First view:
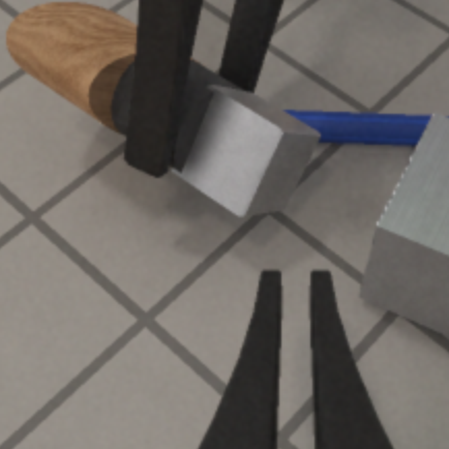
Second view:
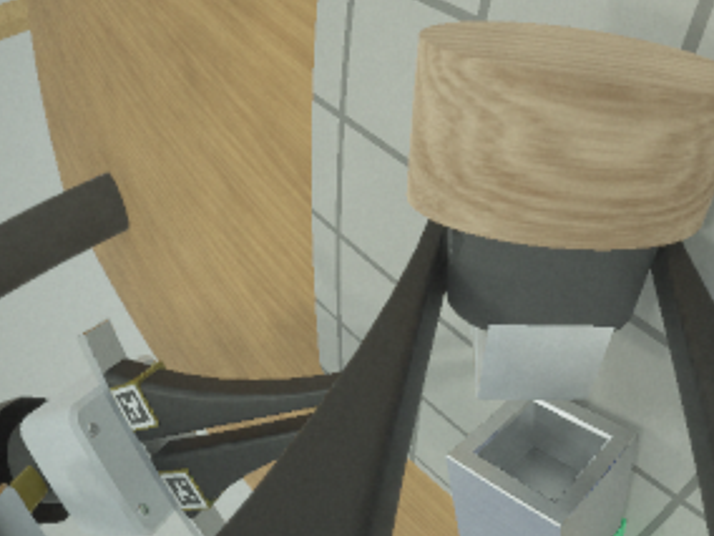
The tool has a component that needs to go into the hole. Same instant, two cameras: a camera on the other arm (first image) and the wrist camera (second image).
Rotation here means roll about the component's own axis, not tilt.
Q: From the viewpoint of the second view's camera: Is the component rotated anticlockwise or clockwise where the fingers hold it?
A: anticlockwise
